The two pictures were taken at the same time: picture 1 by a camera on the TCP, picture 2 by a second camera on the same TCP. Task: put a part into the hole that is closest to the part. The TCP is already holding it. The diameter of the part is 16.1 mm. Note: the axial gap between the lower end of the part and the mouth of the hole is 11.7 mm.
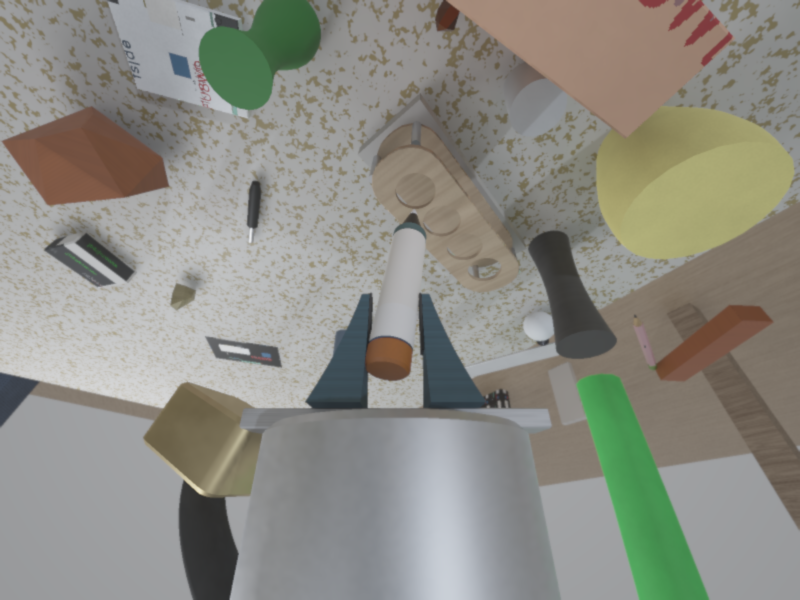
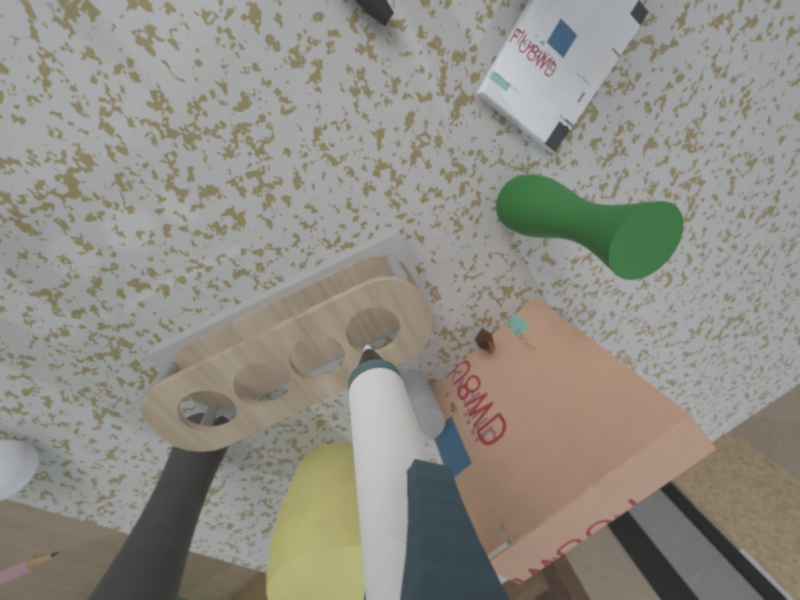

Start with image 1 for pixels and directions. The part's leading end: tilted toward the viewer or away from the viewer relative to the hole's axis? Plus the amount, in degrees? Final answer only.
toward, 0.4 degrees

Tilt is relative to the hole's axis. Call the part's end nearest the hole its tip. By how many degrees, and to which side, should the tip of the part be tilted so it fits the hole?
4.0° to the left

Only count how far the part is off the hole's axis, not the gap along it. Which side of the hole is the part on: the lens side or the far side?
the far side

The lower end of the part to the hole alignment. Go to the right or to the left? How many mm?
right, 0.1 mm
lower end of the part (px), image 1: x=414, y=210
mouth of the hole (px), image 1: x=415, y=191
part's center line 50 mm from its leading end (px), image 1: x=402, y=280
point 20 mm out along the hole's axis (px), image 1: x=414, y=213
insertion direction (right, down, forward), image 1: [0.07, -0.75, 0.66]
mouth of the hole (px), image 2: x=373, y=331
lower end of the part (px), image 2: x=367, y=346
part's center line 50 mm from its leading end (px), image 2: x=392, y=465
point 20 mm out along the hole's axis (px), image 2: x=380, y=362
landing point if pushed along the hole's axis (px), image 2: x=364, y=329
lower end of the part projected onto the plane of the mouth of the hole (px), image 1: x=414, y=198

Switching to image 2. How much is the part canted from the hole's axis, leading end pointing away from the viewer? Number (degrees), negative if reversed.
3.8

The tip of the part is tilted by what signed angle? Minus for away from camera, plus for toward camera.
-3.8°
